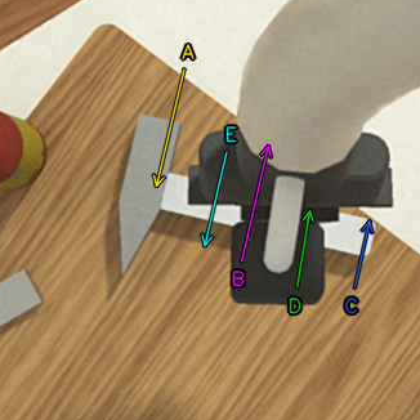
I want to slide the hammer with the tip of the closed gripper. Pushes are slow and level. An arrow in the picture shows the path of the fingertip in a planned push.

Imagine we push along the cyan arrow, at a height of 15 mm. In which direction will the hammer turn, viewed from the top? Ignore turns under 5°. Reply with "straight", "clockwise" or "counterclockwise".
clockwise
